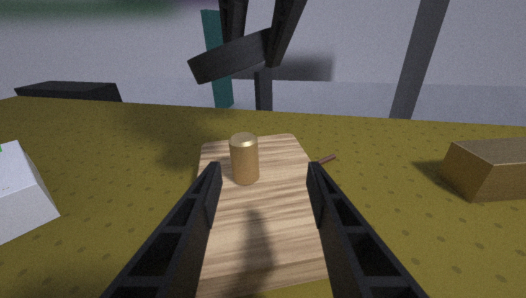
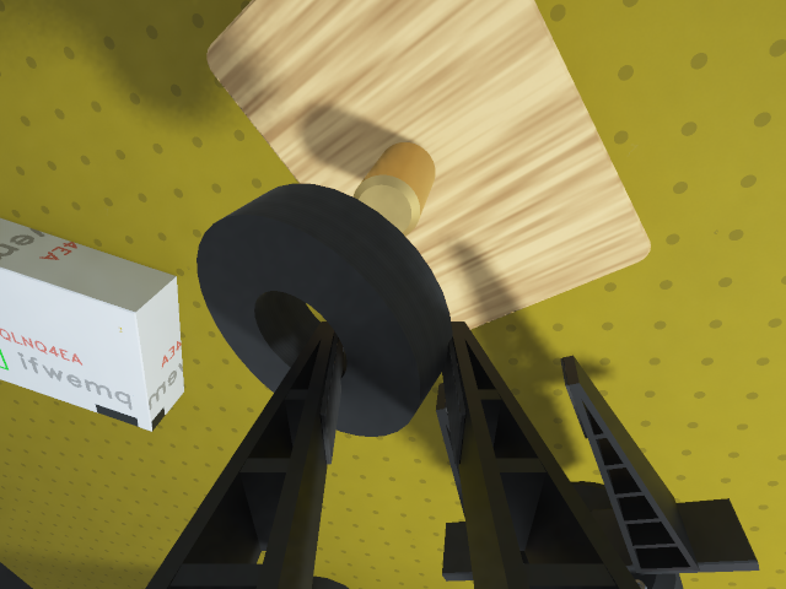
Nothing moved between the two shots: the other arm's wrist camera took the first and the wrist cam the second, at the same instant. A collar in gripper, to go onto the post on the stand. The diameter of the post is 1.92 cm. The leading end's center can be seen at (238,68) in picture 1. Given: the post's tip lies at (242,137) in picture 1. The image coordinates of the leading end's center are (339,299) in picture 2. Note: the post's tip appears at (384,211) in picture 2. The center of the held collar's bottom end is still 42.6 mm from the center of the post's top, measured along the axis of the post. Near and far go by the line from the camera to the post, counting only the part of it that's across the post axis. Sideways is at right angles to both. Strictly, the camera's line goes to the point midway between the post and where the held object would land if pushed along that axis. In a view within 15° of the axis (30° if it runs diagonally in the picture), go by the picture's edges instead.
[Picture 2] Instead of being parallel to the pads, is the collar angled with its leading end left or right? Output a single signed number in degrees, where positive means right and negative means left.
+30
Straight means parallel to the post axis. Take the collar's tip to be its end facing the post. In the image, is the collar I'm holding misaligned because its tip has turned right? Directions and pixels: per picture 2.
Yes
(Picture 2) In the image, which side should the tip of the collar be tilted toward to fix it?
Left
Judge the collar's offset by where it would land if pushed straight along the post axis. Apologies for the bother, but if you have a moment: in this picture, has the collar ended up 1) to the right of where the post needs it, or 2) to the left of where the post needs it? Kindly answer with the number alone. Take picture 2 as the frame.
1
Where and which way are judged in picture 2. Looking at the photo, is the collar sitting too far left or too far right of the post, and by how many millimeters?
Too far right, 0.8 mm
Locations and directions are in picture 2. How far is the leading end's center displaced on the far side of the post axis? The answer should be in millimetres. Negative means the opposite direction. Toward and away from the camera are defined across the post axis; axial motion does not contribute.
-1.0
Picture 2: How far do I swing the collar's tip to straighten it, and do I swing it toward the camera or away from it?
12°, away from the camera
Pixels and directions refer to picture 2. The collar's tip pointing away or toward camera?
toward
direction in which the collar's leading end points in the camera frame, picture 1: [0.34, 0.85, 0.41]
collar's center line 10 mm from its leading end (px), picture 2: (307,330)
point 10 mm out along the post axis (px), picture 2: (375,228)
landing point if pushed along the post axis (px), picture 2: (388,210)
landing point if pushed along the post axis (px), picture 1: (244,137)
